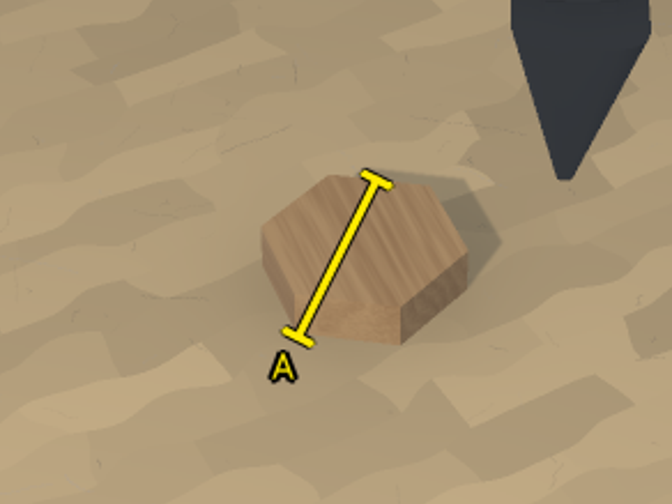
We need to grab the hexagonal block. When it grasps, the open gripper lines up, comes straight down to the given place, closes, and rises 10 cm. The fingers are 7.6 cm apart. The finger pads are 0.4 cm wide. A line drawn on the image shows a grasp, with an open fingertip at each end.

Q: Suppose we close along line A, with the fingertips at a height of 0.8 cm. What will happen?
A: It's held firmly, and lifts cleanly.
